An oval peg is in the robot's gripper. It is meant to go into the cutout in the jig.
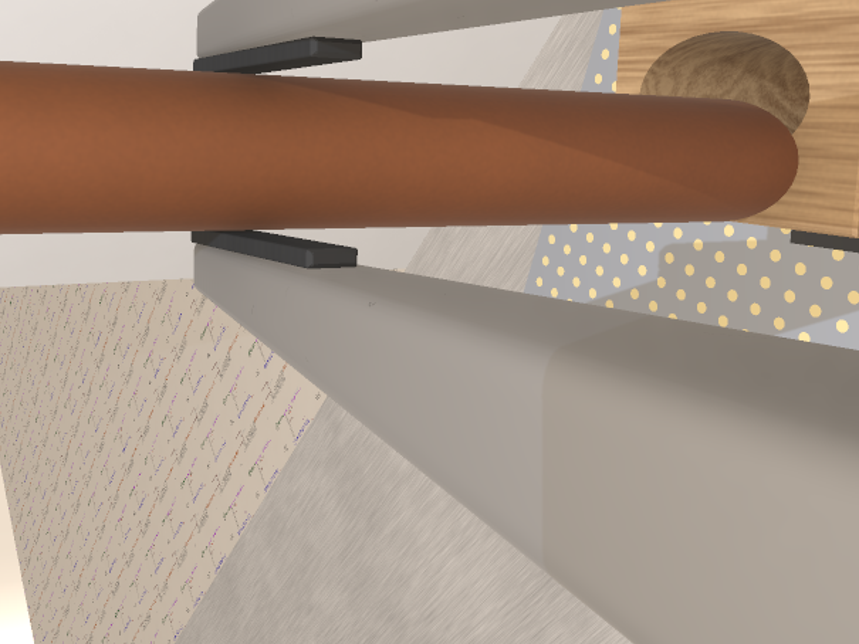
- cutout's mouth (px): [717, 97]
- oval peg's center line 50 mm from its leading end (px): [446, 155]
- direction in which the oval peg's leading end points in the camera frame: [0.90, -0.01, 0.44]
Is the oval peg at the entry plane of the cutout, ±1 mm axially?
yes
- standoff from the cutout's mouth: 0.4 mm
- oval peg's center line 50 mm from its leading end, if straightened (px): [450, 157]
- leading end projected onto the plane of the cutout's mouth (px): [713, 160]
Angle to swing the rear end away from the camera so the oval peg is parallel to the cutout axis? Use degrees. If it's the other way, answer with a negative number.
-1
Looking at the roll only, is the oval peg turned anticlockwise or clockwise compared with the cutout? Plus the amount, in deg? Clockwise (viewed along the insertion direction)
anticlockwise, 3°
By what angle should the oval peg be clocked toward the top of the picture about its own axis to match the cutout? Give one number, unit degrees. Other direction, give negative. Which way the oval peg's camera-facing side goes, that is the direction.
-3
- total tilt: 1°
